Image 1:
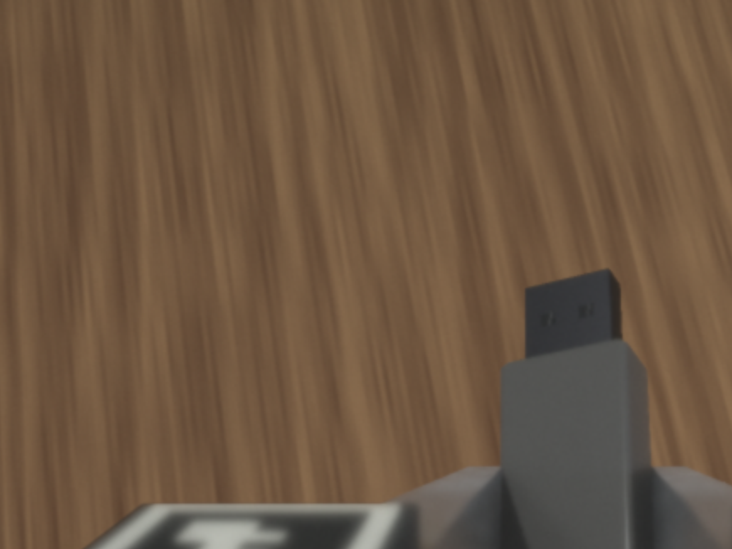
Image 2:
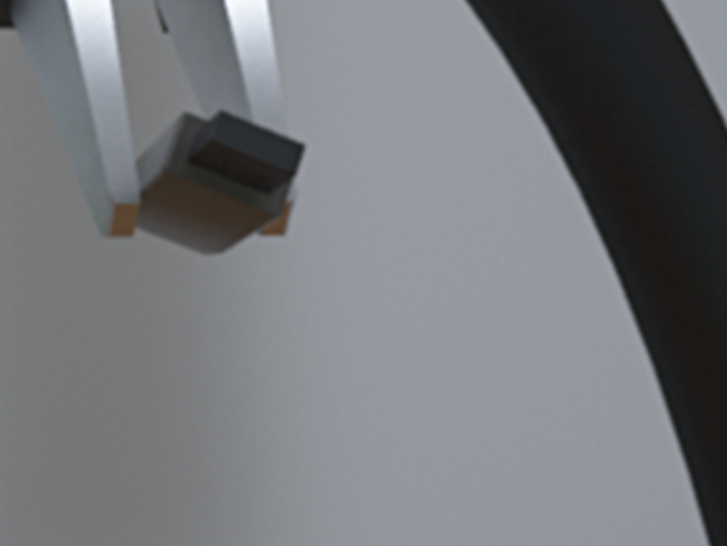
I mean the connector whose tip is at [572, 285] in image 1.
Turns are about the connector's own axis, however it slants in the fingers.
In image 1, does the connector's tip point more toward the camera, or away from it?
Away

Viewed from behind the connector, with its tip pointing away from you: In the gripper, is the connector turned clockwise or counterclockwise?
Counterclockwise

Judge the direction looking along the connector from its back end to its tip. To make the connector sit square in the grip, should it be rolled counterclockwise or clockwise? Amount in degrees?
22 degrees clockwise
